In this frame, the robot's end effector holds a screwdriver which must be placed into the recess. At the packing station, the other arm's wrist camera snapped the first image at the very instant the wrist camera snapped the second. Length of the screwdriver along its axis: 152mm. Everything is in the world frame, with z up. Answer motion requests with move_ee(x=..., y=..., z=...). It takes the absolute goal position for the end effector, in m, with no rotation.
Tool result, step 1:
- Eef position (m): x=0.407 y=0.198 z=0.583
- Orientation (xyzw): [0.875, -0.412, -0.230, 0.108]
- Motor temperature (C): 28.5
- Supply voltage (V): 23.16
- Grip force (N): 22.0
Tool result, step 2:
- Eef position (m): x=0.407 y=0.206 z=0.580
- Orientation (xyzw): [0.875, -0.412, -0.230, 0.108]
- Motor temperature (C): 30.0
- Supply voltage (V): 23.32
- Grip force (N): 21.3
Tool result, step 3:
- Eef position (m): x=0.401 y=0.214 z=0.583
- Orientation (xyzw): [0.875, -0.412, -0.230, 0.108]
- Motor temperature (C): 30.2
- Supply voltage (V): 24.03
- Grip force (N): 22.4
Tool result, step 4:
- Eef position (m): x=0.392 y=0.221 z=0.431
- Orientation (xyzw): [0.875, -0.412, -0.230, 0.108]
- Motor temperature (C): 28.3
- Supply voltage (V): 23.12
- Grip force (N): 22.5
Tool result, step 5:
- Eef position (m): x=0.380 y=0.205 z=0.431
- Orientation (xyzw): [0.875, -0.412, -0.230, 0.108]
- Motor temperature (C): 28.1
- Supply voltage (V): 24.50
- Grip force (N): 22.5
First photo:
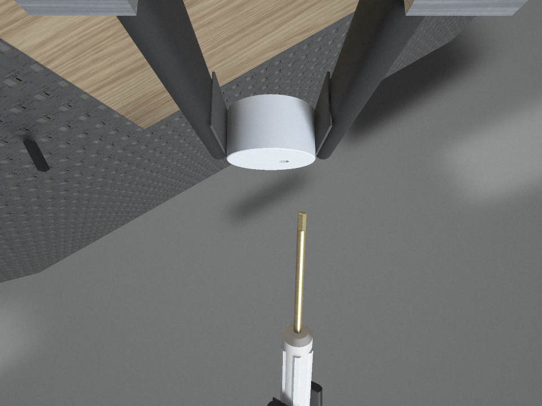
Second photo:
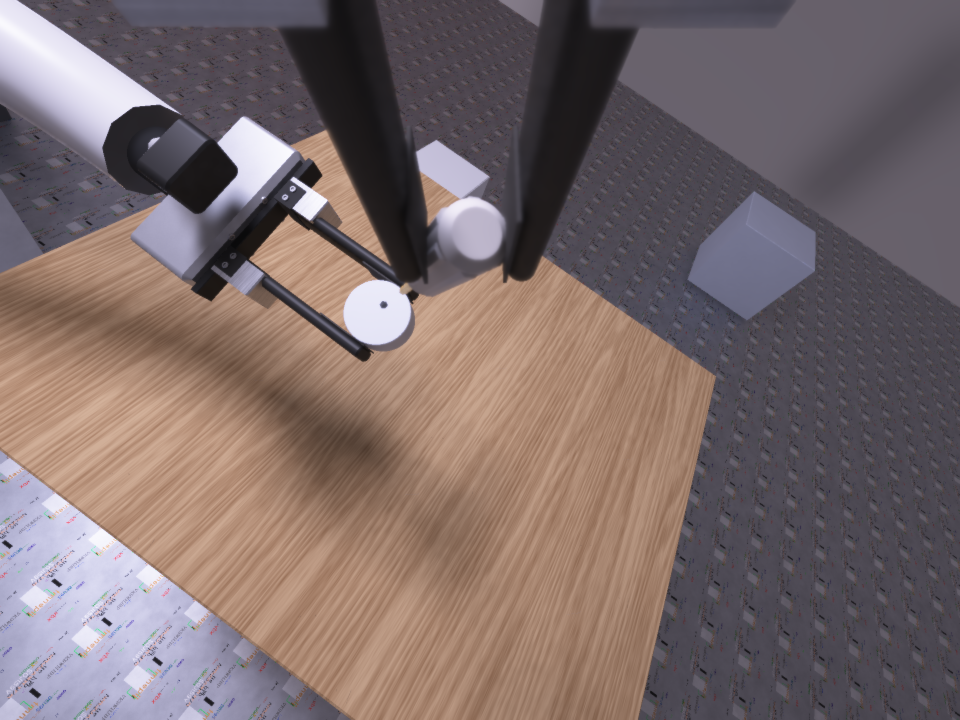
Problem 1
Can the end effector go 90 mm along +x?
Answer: move_ee(x=0.470, y=0.205, z=0.431)
